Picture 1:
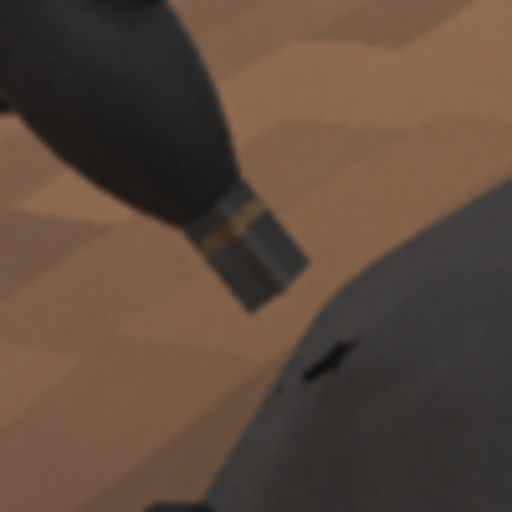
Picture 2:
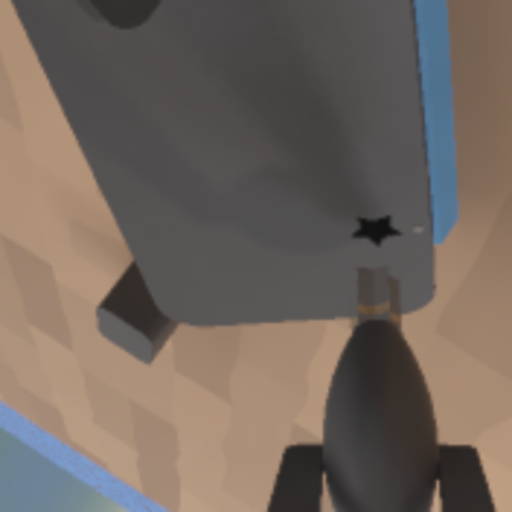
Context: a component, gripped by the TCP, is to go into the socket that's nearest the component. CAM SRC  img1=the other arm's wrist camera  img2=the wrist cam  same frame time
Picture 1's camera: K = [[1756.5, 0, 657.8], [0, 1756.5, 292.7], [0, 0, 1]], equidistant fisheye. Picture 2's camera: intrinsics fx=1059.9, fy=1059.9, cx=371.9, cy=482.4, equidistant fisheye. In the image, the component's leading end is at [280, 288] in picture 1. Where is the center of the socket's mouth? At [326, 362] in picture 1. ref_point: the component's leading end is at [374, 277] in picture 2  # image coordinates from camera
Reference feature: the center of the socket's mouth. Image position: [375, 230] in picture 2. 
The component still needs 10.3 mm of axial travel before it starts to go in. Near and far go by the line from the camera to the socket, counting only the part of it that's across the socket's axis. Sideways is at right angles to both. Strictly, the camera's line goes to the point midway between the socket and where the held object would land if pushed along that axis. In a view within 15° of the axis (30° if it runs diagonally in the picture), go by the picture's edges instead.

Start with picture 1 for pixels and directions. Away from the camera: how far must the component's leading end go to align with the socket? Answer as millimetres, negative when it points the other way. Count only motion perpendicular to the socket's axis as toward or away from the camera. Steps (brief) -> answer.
Picture 1: leading end at [280, 288], socket at [326, 362]
Picture 2: leading end at [374, 277], socket at [375, 230]
Let g be the gap along the axis, d the offset away from picture 1's camera, and s the offset to the right in picture 1
s ≈ 1.1 mm
In picture 1 it looks 10.3 mm out along the axis: 0.97 g + 0.23 d = 10.3
In picture 2 it looks -0.3 mm across the axis (right is positive): 0.6 d - 0.8 s = -0.3
Solving: g = 10.4 mm, d = 1.0 mm
Answer: -1.0
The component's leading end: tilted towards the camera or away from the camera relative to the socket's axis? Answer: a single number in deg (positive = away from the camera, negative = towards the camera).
-1
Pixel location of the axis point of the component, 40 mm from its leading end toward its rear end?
[66, 23]
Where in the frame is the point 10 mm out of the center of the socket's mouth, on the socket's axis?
[275, 298]
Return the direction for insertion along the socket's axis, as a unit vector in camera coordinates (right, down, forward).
[0.56, 0.77, 0.31]
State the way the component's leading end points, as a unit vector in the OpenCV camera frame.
[0.58, 0.76, 0.29]
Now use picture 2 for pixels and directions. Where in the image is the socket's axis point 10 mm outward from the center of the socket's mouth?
[375, 271]
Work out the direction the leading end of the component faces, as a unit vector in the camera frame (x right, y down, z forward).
[-0.03, -0.92, 0.39]
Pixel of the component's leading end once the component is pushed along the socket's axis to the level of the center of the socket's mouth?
[374, 234]
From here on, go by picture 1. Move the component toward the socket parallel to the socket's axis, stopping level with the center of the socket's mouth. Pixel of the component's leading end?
[332, 355]
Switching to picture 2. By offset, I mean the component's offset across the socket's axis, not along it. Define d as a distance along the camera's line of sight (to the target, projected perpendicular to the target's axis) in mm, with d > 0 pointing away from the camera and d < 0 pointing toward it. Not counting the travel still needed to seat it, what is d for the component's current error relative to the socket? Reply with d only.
1.4
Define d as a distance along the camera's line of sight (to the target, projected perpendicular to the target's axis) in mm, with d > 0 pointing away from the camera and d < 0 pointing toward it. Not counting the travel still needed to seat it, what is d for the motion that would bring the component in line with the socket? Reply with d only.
-1.4
